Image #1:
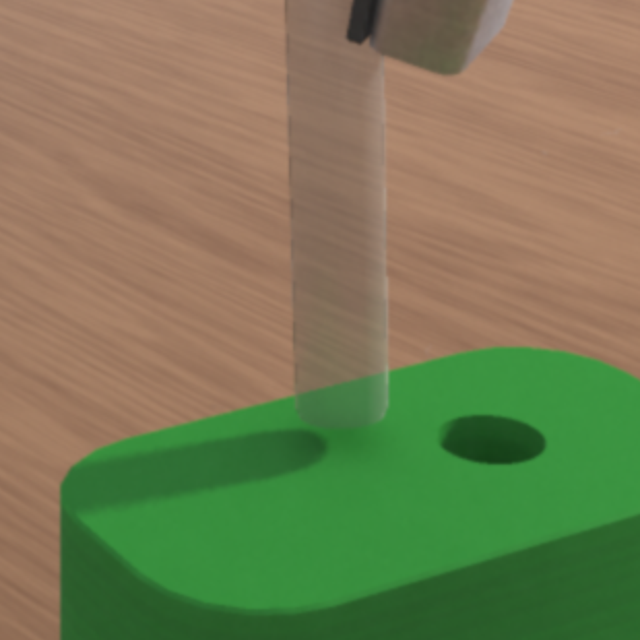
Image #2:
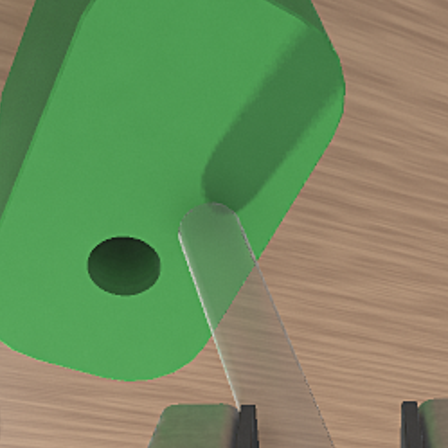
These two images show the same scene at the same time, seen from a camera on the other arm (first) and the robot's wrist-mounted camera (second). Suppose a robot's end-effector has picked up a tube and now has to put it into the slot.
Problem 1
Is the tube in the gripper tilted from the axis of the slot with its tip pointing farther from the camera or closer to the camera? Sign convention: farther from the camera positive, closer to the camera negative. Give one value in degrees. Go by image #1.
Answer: -8
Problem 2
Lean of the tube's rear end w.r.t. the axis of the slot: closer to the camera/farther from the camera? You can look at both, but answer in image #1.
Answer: Farther
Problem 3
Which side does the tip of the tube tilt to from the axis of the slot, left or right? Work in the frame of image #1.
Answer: Right
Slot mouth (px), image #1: (490, 439)
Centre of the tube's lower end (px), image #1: (341, 415)
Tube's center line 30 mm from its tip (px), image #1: (335, 81)
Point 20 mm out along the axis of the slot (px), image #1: (511, 231)
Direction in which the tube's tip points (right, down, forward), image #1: [0.07, 0.94, 0.32]
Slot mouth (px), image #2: (124, 266)
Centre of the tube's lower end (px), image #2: (208, 226)
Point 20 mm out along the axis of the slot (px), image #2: (130, 365)
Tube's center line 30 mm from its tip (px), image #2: (273, 395)
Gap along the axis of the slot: 2.4 mm
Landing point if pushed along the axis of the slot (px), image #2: (206, 216)
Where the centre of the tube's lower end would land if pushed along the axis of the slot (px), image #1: (340, 438)
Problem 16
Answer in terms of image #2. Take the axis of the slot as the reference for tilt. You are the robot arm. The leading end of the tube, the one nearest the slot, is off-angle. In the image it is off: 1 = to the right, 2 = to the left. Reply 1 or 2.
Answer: 2
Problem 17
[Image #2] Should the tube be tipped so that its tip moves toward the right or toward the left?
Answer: Its tip should move toward the right.
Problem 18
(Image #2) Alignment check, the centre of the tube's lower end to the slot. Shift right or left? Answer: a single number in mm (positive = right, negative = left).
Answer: -11.5
